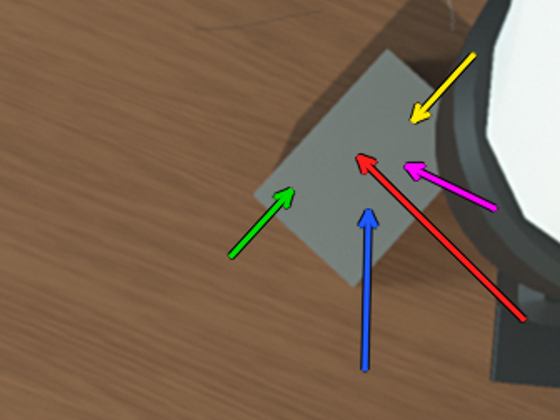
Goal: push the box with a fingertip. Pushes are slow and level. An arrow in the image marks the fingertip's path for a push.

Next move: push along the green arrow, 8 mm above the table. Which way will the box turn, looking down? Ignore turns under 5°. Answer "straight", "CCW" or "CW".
CW
